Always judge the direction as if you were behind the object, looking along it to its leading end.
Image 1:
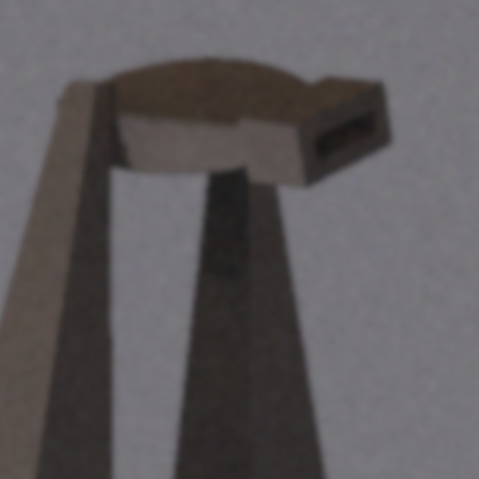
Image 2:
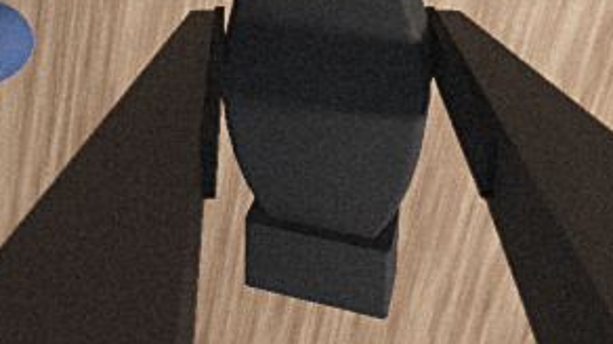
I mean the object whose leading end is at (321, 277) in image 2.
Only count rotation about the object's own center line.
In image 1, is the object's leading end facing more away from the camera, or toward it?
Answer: Toward

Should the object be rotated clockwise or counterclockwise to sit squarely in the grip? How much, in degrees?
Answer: Counterclockwise, 18°
